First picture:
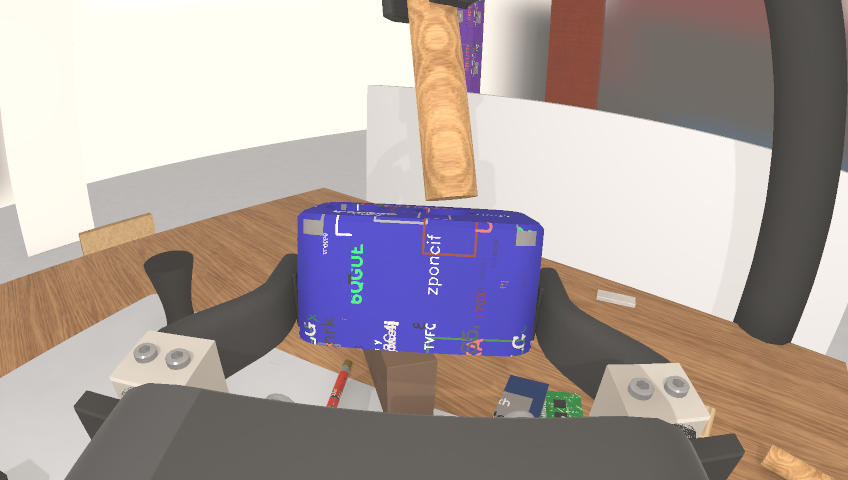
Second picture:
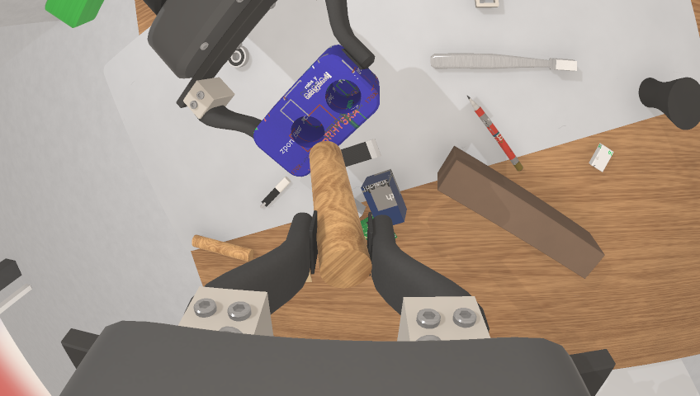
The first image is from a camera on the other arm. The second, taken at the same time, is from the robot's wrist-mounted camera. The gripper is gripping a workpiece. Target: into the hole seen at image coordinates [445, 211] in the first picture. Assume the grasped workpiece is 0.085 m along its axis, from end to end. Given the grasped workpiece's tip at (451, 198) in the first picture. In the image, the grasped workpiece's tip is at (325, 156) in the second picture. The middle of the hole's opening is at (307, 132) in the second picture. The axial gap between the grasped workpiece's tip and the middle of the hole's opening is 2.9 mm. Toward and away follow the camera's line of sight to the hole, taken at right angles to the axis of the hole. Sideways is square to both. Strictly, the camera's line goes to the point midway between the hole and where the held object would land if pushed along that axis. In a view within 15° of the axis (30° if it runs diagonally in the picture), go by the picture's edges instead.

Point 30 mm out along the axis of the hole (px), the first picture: (450, 106)
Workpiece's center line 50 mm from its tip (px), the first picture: (436, 50)
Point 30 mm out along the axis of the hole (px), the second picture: (296, 157)
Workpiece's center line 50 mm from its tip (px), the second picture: (335, 209)
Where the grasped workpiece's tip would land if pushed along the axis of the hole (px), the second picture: (326, 153)
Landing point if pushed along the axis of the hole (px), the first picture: (451, 207)

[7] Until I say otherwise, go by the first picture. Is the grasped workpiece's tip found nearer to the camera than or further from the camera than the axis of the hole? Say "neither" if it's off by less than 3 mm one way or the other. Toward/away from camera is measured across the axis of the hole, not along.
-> Further

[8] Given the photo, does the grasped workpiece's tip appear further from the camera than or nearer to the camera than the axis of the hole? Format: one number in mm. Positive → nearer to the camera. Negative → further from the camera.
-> -14.8

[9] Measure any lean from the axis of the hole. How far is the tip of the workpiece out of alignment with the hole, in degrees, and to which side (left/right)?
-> 8 degrees, right

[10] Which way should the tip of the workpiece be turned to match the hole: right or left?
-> Left

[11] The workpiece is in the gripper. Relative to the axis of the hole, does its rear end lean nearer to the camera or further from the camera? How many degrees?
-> Further, 8 deg

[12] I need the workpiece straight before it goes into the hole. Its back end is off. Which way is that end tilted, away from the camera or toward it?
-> Away from the camera.
